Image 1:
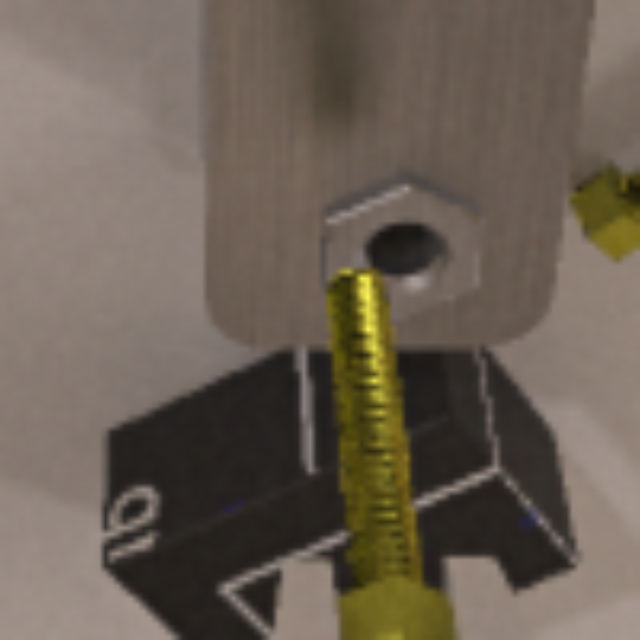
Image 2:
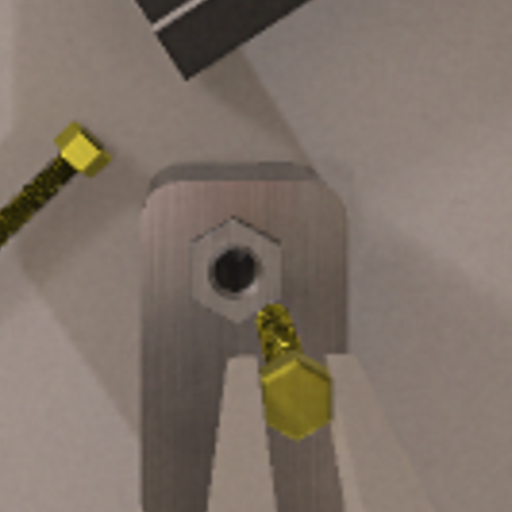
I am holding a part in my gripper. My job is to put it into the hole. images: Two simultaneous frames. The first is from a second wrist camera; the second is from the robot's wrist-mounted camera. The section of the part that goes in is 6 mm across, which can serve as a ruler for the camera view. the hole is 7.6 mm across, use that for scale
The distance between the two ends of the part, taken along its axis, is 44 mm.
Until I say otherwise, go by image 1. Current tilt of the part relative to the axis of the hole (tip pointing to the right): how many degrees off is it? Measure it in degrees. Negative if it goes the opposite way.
0

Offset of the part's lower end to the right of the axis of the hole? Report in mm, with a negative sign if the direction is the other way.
-5

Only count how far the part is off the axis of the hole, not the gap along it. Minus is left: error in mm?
-5 mm

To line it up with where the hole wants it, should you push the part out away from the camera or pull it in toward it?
Push out

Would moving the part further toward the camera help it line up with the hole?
No
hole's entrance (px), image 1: (402, 257)
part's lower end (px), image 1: (356, 288)
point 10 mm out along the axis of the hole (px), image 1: (411, 326)
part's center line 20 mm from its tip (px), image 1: (373, 445)
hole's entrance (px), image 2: (235, 271)
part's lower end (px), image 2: (273, 320)
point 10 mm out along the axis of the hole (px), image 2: (238, 283)
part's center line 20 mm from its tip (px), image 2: (282, 352)
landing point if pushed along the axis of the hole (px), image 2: (268, 305)
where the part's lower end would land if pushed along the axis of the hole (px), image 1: (348, 213)

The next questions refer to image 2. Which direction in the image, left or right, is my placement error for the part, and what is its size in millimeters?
Right, 6 mm

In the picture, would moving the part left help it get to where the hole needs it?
Yes
